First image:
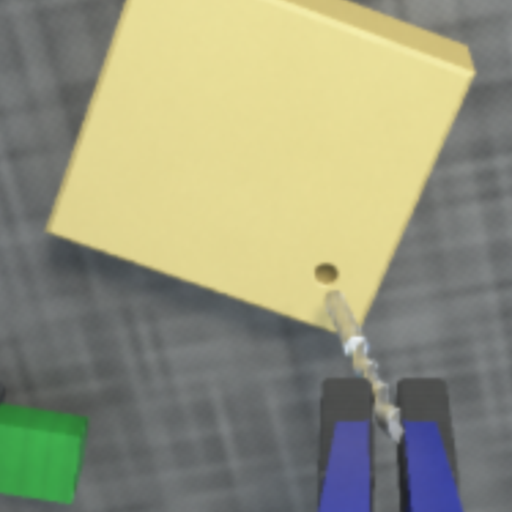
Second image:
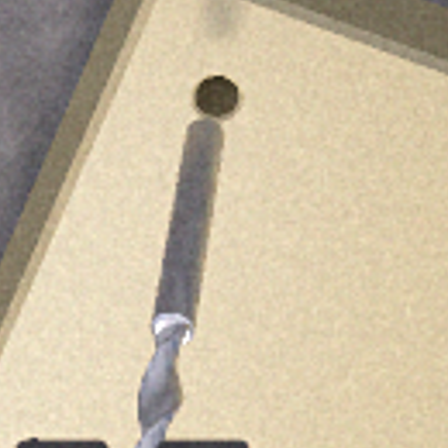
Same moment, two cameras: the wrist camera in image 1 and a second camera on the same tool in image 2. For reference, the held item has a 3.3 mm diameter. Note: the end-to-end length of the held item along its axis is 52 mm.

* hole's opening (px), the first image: (325, 275)
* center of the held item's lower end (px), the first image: (333, 299)
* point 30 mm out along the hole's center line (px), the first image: (321, 381)
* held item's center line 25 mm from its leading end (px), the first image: (359, 352)
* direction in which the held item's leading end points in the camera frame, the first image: [-0.15, -0.06, 0.99]
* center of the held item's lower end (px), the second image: (205, 131)
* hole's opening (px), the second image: (217, 98)
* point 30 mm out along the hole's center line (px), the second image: (242, 276)
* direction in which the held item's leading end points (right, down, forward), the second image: [0.17, -0.49, 0.86]
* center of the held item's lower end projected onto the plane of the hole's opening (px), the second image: (201, 94)
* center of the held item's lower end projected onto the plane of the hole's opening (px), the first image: (334, 277)
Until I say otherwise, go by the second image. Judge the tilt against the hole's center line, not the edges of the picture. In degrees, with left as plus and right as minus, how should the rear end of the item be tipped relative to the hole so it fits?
-11°
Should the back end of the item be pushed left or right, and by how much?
Right, 11°
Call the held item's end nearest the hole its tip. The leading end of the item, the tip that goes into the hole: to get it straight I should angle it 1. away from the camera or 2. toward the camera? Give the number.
1
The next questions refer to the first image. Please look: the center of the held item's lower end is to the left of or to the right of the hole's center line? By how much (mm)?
1.4 mm right
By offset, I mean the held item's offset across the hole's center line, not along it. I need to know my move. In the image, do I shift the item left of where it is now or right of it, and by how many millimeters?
Left of it, 1.4 mm
